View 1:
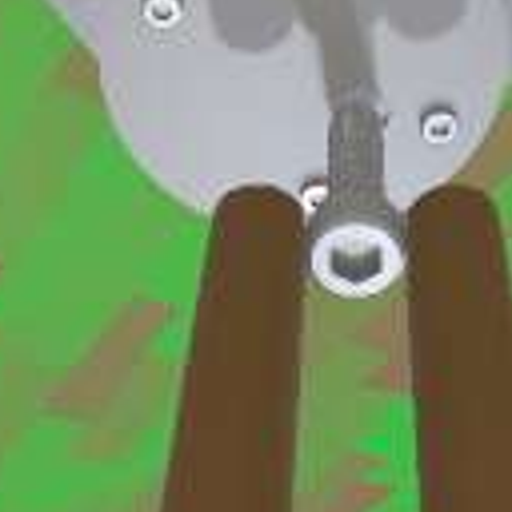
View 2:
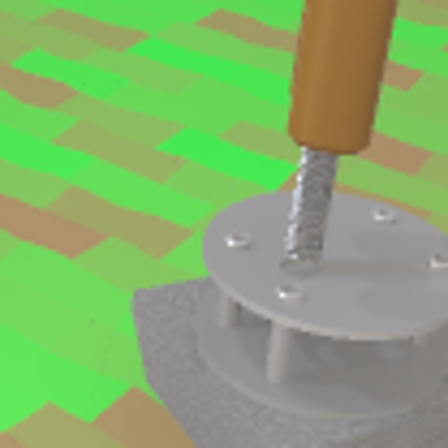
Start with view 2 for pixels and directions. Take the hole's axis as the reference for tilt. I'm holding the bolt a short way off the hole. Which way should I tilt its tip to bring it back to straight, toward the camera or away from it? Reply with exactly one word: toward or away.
away
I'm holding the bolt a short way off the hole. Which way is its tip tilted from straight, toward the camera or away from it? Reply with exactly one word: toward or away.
toward
